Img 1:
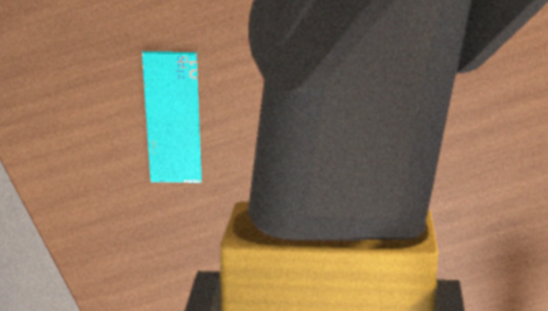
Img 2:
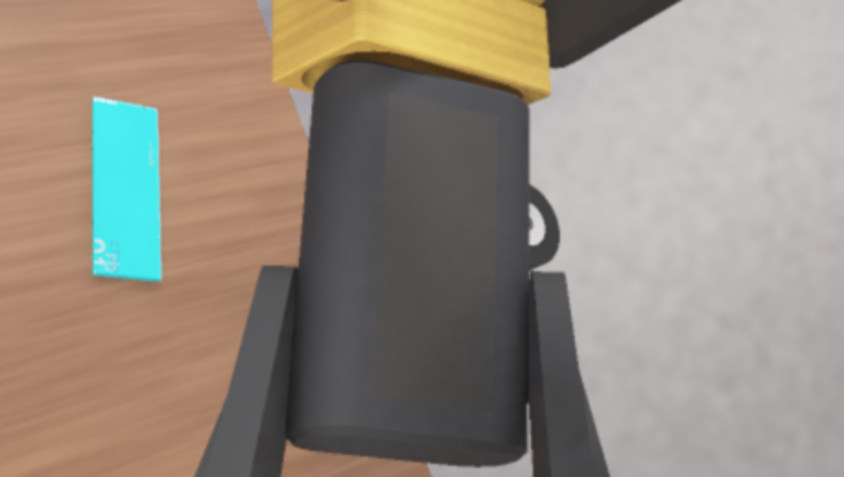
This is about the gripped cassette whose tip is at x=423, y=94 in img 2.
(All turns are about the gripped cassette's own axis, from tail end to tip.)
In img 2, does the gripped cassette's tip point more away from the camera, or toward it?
Away

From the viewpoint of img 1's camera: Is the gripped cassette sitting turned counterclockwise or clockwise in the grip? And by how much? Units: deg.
Clockwise, 24°

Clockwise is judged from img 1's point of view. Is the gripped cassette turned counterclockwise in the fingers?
No

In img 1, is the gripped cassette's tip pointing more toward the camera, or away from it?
Away

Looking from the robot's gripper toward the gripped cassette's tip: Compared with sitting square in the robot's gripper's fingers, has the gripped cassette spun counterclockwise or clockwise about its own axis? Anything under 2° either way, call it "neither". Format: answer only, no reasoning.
Clockwise

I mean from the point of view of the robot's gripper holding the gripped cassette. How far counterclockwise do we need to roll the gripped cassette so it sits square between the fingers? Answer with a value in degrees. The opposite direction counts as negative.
24
